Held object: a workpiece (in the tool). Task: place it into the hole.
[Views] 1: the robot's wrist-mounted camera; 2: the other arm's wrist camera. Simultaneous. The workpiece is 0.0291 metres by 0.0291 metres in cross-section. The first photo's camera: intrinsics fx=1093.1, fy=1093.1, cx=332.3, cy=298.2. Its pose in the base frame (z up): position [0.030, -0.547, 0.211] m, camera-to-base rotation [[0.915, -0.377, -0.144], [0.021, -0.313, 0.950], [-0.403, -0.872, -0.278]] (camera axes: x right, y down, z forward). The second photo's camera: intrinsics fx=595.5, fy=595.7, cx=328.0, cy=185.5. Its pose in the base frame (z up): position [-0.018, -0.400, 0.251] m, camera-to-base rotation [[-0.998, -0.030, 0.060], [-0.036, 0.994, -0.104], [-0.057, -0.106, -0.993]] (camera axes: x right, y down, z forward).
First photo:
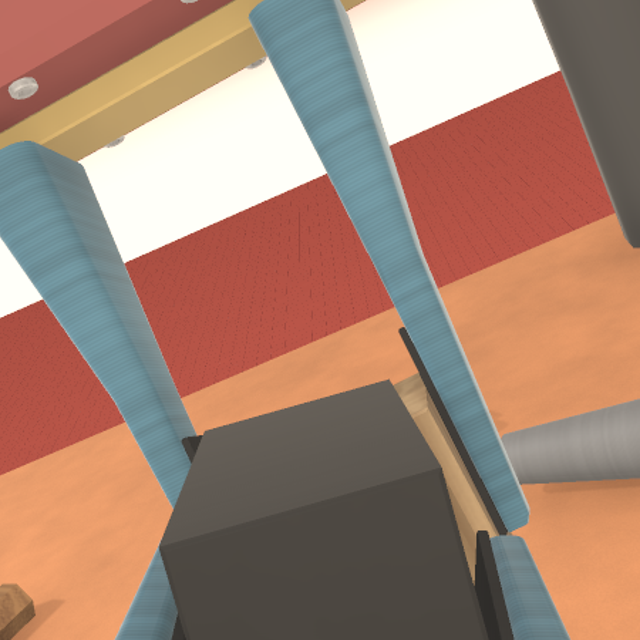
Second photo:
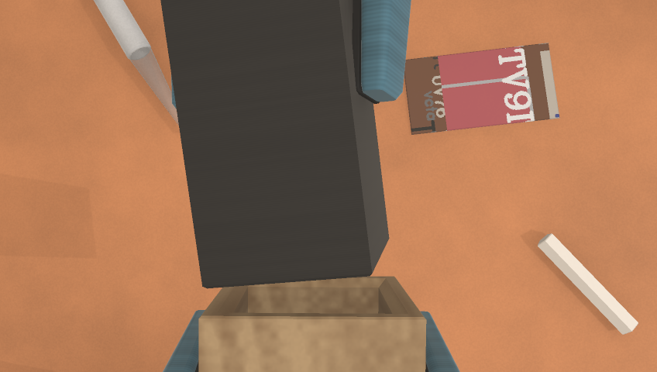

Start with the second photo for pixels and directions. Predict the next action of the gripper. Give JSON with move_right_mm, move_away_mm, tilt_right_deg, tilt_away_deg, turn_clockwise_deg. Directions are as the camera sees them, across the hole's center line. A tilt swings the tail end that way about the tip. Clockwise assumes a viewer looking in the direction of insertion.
{"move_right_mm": 1.7, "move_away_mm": 18.8, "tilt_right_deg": 8, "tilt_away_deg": 3, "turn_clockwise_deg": -13}
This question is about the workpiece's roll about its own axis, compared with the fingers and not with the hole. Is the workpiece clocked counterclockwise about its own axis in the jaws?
yes
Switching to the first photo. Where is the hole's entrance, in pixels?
[372, 574]
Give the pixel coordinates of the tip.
[322, 494]
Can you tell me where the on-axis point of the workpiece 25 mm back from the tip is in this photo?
[328, 543]
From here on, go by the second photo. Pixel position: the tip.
[305, 262]
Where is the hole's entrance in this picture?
[313, 292]
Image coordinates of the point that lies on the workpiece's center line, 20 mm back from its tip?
[291, 157]
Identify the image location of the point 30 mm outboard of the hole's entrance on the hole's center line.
[314, 156]
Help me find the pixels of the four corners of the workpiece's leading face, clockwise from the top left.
[207, 288], [257, 252], [386, 241], [369, 276]
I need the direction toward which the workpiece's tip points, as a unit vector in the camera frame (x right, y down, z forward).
[0.12, 0.99, 0.08]
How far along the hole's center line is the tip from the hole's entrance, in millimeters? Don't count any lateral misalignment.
10 mm
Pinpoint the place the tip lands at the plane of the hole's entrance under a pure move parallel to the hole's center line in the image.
[305, 314]
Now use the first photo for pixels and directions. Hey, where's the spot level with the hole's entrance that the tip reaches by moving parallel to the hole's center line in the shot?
[326, 473]
